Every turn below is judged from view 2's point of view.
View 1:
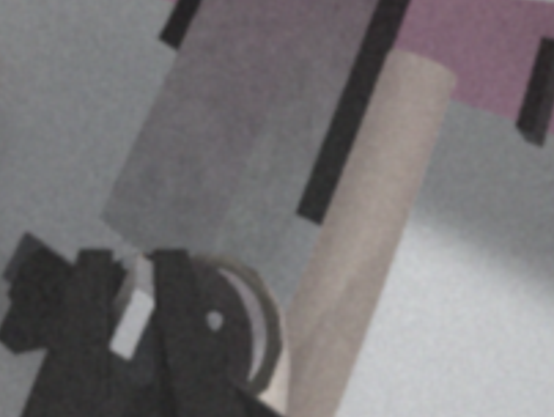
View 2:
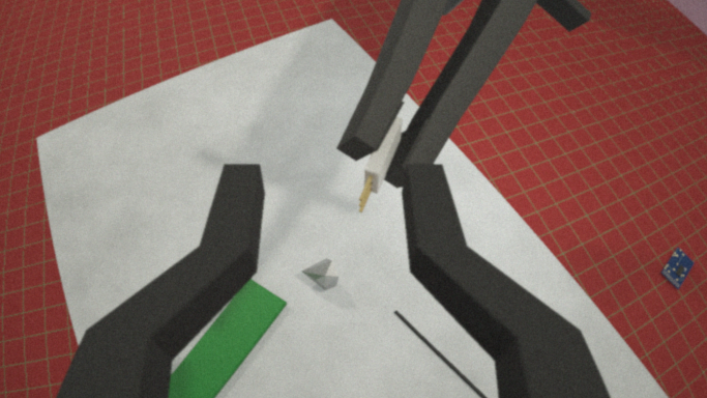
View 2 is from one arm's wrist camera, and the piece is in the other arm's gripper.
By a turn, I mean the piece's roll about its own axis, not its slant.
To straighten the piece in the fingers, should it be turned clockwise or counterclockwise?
clockwise
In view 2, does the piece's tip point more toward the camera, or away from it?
toward
